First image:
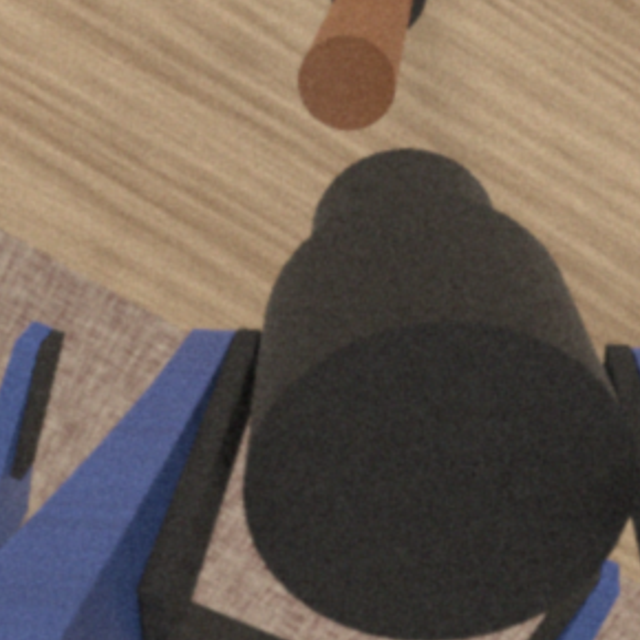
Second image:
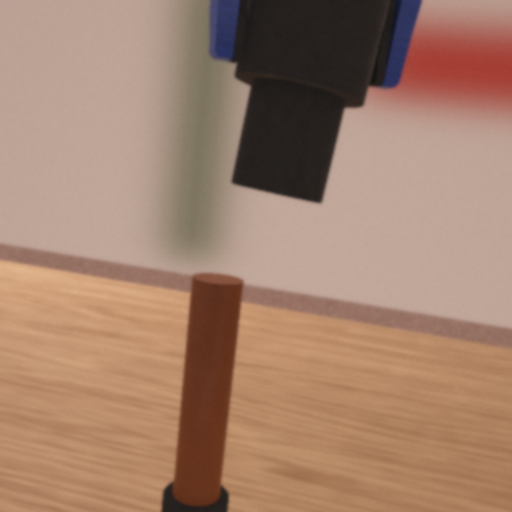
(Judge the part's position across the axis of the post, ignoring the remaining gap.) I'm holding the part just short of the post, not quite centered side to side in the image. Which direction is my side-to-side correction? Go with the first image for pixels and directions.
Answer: Leftward.
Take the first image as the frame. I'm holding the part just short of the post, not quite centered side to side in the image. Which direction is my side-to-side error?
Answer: Rightward.
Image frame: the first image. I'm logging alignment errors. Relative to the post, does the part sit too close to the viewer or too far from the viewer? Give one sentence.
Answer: It sits too far from the viewer.
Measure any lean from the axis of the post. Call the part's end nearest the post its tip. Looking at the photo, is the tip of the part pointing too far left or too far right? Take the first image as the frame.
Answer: It's pointing too far left.
